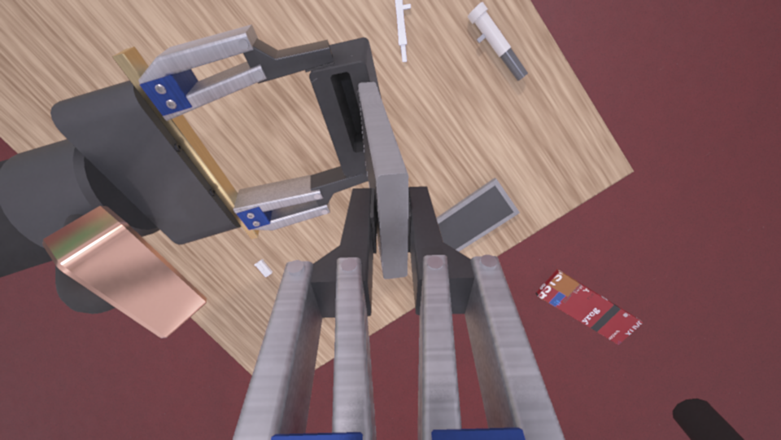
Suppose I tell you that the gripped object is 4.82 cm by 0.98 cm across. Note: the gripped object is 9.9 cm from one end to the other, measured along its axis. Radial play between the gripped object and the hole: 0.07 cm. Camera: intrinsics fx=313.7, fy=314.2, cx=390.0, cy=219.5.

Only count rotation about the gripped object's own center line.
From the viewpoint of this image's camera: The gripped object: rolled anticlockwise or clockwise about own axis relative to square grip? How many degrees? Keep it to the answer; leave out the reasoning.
0°
